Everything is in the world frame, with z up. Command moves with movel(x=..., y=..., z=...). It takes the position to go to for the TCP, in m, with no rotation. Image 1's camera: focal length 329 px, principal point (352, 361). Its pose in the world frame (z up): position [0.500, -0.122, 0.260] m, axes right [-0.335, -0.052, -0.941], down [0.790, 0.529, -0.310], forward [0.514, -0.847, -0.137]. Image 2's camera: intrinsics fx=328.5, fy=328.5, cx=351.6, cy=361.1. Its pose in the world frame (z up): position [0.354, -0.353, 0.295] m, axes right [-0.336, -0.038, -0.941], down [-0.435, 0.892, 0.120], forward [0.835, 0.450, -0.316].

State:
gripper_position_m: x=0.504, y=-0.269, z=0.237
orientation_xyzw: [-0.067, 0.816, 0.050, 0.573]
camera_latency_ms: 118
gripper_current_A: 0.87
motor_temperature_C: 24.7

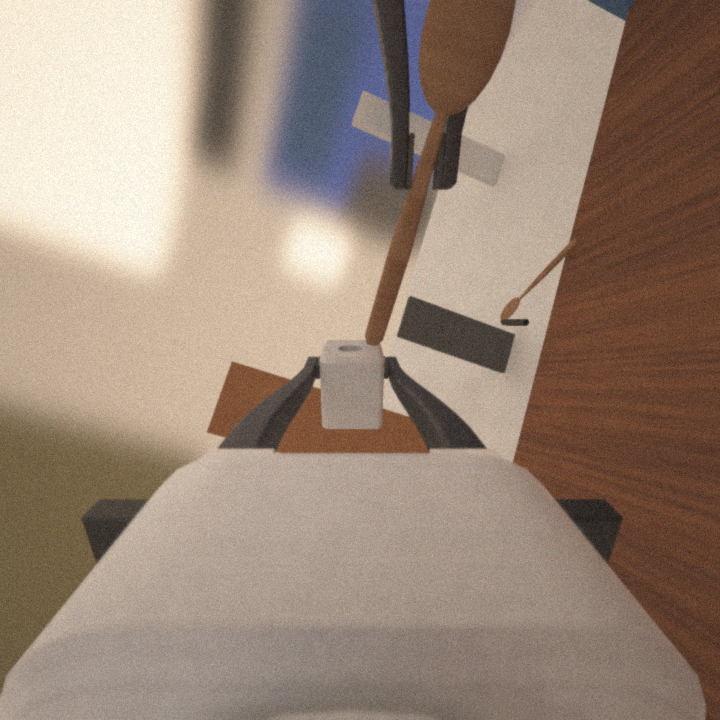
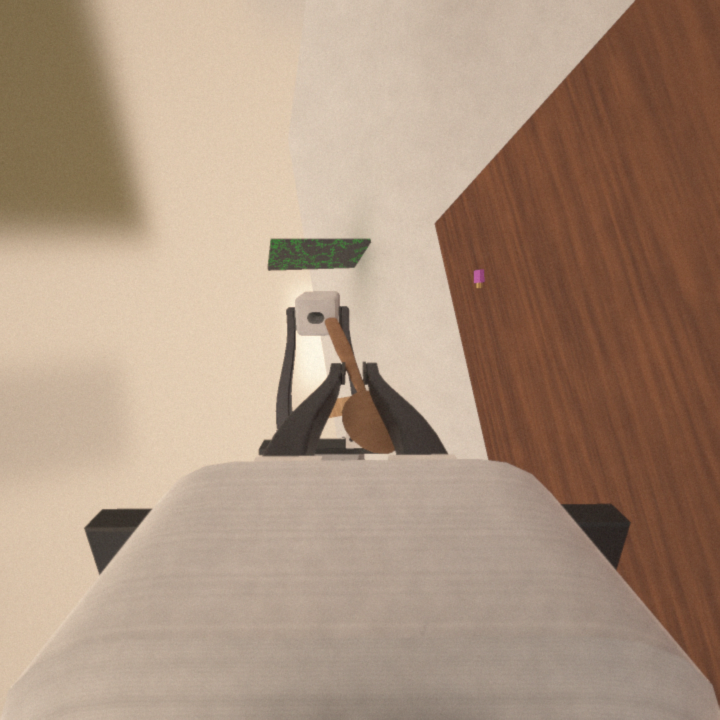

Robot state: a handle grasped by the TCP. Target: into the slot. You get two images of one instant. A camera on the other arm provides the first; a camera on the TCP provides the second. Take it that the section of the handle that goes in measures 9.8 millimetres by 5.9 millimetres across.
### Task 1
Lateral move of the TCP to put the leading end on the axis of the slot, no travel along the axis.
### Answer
movel(x=0.508, y=-0.269, z=0.247)
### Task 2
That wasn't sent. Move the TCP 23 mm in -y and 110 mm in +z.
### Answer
movel(x=0.504, y=-0.292, z=0.347)
